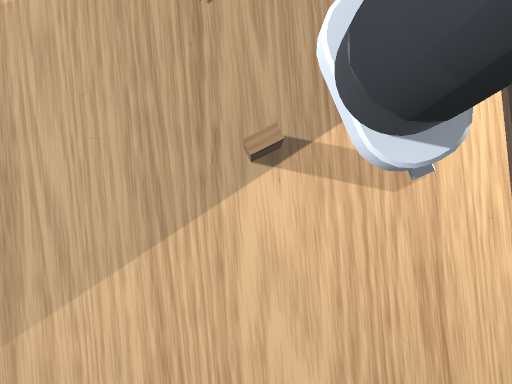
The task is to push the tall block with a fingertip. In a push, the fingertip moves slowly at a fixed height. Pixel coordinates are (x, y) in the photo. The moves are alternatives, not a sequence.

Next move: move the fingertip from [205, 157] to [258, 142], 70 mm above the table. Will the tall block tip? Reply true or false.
true

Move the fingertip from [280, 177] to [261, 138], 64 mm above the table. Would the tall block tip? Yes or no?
Yes
